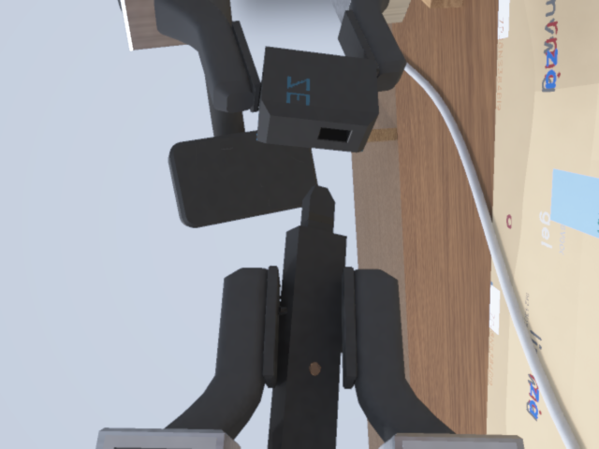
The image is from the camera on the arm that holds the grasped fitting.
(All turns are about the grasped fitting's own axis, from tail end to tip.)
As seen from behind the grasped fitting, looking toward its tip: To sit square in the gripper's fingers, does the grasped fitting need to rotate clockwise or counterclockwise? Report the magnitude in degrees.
29° counterclockwise
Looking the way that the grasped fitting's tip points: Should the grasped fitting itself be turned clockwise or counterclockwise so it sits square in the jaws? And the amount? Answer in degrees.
29° counterclockwise
